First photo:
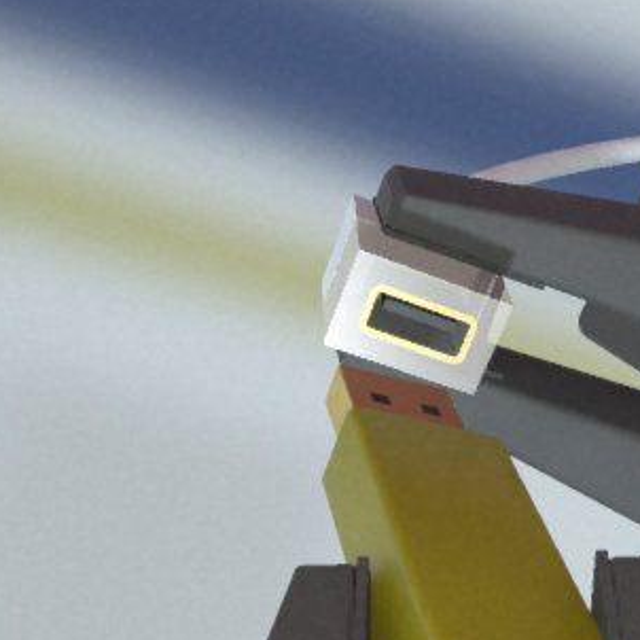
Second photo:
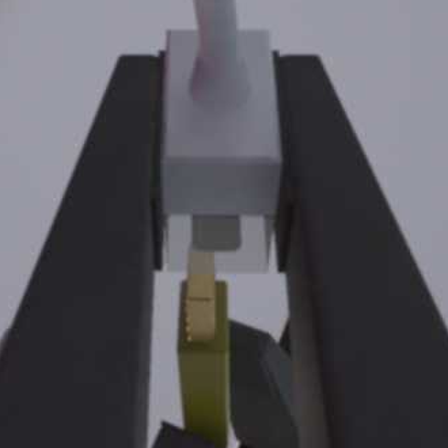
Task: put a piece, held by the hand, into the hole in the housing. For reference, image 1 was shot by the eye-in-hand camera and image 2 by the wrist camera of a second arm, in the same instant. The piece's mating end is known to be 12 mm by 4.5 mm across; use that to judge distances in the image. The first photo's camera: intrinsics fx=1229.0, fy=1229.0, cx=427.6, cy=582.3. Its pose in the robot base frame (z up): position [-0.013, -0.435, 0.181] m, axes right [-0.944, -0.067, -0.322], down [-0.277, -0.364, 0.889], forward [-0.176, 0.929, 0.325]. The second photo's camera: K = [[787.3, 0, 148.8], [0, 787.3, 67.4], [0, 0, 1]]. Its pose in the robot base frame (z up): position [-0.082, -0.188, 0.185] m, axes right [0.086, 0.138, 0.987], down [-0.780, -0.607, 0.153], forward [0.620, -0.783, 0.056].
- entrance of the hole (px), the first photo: (418, 325)
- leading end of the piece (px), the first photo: (386, 394)
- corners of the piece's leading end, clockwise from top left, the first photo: (337, 362), (447, 388), (431, 425), (323, 401)
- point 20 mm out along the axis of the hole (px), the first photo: (431, 392)
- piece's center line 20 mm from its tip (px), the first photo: (431, 507)
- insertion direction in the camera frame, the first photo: [-0.08, -0.54, 0.83]
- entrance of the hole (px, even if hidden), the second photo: (215, 205)
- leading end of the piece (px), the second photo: (200, 269)
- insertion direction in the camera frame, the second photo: [-0.04, -0.68, -0.73]
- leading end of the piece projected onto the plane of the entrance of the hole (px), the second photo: (201, 166)
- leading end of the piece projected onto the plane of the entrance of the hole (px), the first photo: (373, 292)
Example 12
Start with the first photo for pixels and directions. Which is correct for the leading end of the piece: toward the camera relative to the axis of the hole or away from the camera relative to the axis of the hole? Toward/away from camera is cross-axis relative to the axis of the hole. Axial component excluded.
toward
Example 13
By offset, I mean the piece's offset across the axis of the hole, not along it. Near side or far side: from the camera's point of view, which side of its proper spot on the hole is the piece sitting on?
Near side
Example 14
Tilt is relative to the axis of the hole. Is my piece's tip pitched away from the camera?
No.
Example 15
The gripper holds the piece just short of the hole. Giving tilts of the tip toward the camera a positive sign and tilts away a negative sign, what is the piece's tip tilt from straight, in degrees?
+7°
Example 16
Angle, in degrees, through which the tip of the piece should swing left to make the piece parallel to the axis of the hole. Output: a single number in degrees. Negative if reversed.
-8
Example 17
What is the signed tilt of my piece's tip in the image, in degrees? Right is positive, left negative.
-8°
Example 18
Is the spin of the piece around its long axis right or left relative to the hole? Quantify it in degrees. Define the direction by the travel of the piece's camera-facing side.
1° left
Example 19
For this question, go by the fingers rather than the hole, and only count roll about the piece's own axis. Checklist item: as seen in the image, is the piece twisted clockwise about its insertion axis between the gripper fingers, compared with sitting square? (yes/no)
Yes
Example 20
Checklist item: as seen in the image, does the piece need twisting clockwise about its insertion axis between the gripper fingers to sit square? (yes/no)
No
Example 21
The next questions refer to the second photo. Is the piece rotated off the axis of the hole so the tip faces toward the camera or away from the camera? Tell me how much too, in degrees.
10° away
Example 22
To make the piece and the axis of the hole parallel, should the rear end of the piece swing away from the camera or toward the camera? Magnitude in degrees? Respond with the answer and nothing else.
10° away
